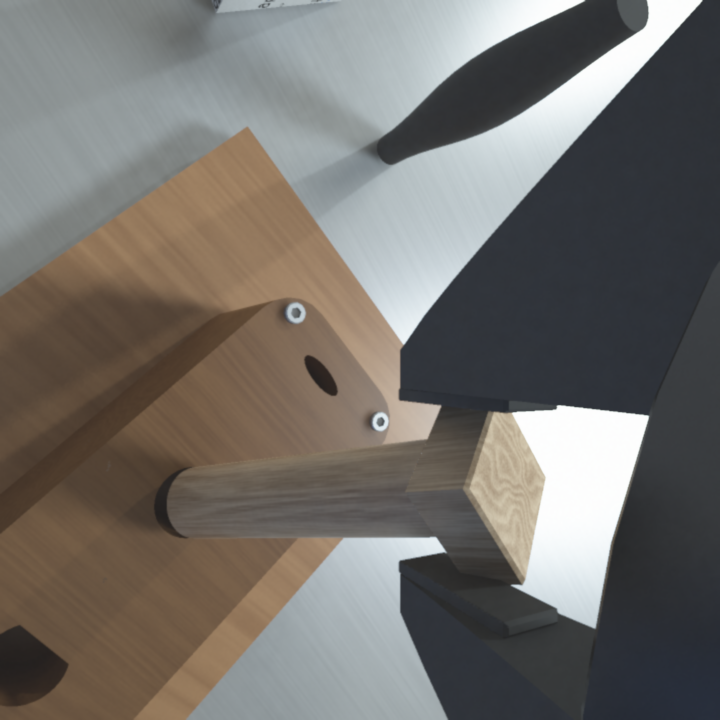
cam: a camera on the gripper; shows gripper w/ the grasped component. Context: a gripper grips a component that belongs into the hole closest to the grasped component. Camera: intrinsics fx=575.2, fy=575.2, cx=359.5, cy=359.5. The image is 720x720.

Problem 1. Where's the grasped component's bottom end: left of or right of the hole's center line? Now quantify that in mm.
0.4 mm right
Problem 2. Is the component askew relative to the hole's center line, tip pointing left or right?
Left
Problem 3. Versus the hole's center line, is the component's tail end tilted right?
Yes
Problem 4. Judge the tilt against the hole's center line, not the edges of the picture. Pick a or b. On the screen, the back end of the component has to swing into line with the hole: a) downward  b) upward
a
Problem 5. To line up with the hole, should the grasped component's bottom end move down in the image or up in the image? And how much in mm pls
0.7 mm down
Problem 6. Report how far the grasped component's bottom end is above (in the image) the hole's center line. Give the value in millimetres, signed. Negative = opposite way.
0.7
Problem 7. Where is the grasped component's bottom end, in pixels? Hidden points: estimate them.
[197, 502]
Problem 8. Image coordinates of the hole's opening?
[191, 502]
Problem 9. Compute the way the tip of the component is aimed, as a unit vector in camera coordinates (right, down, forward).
[-0.78, 0.19, 0.59]
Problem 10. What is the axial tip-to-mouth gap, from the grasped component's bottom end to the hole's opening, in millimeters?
3.2
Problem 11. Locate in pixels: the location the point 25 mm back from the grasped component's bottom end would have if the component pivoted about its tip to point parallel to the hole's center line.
[233, 534]
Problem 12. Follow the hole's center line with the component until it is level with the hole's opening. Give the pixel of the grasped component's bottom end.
[193, 498]
